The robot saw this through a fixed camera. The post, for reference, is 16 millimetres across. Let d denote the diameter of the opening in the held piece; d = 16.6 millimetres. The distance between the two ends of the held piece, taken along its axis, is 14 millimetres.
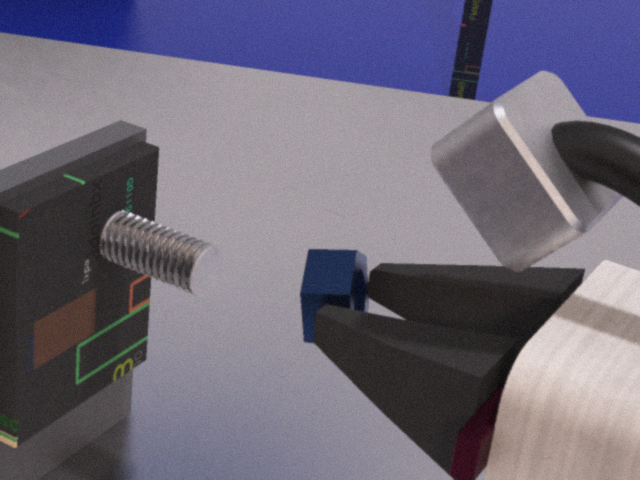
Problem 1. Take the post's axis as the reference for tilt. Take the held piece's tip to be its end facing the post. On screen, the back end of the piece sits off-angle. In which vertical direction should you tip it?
Down
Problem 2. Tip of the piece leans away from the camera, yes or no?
No
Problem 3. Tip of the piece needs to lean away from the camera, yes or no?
Yes
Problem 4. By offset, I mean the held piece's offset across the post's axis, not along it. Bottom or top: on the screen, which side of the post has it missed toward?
top
